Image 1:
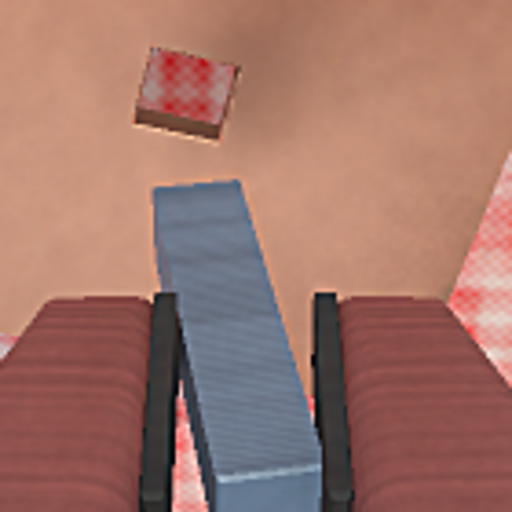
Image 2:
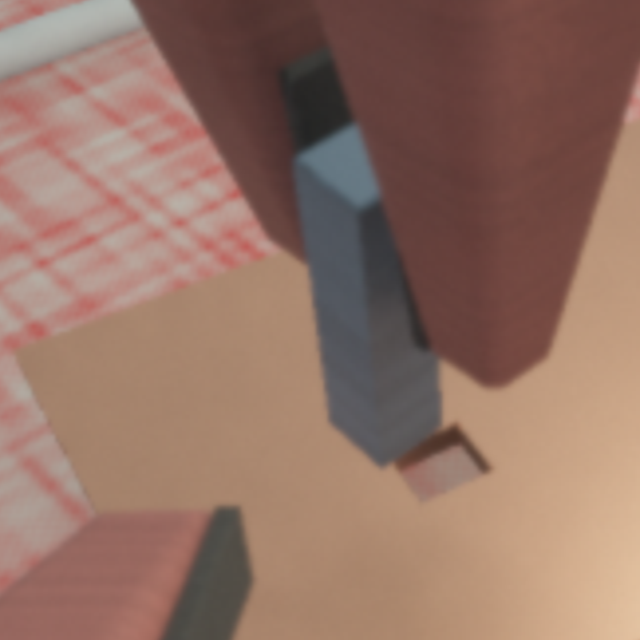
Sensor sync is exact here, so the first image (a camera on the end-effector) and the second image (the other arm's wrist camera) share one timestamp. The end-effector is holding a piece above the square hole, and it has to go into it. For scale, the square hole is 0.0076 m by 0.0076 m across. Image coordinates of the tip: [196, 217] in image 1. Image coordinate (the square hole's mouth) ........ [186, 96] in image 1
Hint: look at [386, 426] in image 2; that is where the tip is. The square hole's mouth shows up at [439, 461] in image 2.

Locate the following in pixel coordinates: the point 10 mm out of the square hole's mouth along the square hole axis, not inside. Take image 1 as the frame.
[182, 156]

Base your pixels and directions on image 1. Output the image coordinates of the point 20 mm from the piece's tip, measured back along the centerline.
[236, 376]

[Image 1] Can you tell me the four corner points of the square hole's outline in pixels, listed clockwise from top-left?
[153, 48], [240, 68], [218, 142], [134, 124]

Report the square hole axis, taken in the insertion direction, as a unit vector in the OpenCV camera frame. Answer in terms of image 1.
[-0.03, -0.54, 0.84]

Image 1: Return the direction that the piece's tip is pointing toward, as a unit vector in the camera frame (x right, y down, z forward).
[-0.20, -0.56, 0.80]

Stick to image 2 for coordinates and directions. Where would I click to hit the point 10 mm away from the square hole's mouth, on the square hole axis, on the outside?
[427, 388]

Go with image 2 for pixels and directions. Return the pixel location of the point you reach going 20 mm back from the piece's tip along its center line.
[373, 281]

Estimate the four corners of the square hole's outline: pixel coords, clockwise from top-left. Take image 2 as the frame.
[387, 453], [456, 422], [492, 469], [422, 501]

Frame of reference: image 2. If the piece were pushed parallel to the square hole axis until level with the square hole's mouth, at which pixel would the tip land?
[400, 499]

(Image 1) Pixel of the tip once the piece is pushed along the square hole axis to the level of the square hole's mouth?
[199, 154]

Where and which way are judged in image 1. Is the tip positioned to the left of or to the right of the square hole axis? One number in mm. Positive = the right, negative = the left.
1.5

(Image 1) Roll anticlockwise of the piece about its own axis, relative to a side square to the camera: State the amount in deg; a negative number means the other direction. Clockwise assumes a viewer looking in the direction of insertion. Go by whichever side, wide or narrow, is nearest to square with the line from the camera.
-10

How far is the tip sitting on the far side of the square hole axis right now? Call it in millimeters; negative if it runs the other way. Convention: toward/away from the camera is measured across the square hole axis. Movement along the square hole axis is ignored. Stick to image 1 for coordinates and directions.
5.7

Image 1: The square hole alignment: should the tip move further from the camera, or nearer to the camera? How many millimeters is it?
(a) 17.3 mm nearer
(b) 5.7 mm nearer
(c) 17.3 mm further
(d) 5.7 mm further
b

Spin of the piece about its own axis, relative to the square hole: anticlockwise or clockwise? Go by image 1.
Anticlockwise

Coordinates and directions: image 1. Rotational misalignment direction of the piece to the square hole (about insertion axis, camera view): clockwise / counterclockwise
counterclockwise

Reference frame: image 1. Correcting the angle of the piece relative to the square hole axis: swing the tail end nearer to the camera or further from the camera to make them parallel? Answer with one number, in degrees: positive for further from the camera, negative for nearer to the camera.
-1

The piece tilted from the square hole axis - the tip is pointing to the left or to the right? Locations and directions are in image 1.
Left

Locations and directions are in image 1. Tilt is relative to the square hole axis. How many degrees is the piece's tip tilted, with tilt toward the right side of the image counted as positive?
-10°

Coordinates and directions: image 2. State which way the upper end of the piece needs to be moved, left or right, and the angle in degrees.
Left, 4 degrees

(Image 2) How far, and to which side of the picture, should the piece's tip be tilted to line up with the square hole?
4° to the right
